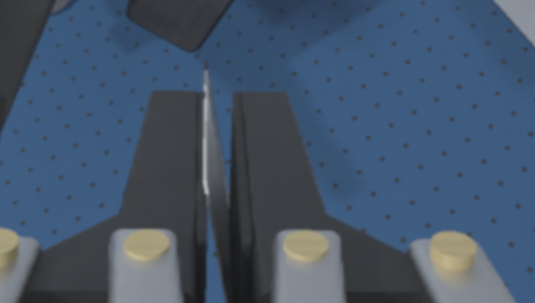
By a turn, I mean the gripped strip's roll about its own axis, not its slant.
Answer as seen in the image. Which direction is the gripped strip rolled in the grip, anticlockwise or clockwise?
Anticlockwise
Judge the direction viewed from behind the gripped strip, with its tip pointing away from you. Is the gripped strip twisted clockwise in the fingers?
No
